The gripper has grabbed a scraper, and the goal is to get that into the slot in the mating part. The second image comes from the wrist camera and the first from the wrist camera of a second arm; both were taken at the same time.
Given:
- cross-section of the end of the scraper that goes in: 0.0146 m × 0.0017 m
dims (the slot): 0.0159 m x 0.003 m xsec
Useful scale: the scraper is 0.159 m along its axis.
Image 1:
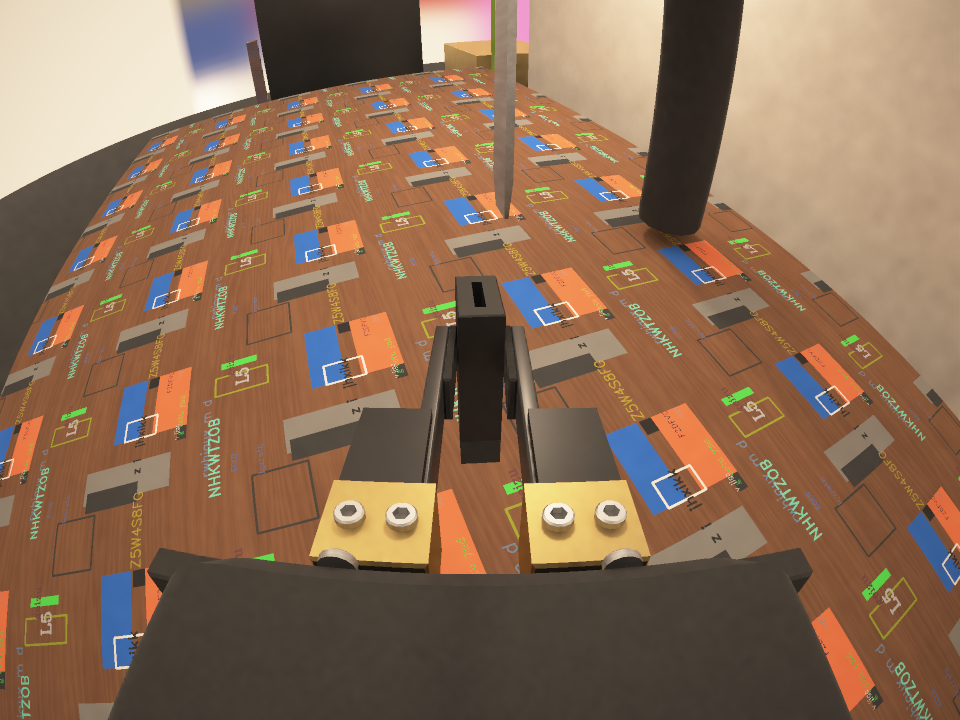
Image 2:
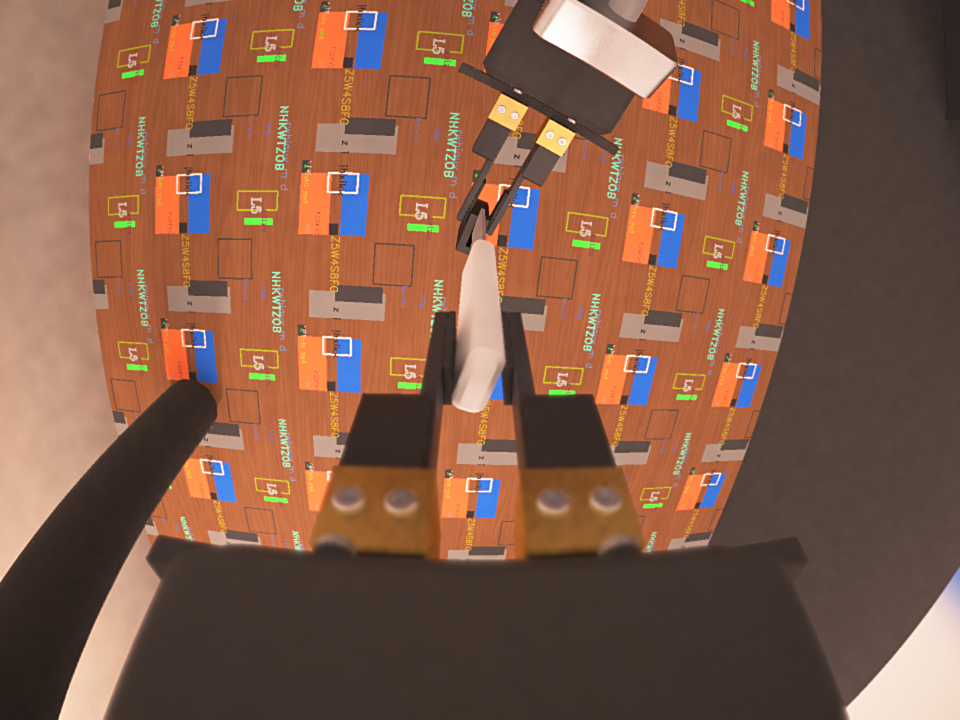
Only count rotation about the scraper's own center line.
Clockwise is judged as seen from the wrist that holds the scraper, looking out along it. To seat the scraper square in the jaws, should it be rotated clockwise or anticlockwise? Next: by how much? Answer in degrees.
Anticlockwise, 20°
